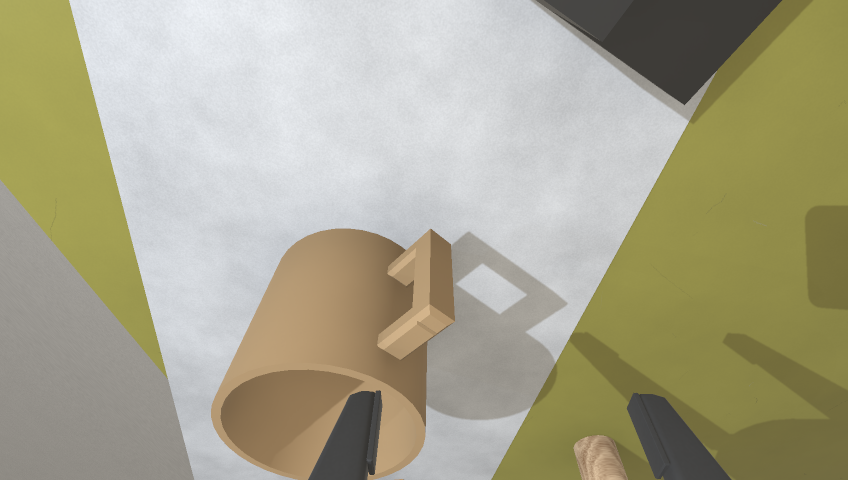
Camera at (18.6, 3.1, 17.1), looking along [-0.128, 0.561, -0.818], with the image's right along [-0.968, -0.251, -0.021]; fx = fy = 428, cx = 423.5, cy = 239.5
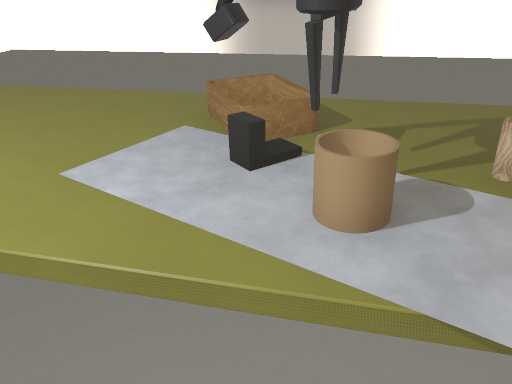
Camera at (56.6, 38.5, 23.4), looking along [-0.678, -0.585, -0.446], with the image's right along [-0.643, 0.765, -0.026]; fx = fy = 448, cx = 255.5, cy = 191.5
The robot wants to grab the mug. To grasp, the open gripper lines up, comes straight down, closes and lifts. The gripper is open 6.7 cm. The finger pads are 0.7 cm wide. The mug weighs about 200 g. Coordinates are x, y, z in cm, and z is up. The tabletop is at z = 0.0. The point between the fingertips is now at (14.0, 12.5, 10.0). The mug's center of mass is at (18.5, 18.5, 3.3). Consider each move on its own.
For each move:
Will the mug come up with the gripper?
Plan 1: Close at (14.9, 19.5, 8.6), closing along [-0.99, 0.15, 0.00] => No.
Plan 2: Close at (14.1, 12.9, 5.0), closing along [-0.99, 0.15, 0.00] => No.
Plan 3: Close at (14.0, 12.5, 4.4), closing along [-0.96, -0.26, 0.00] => No.
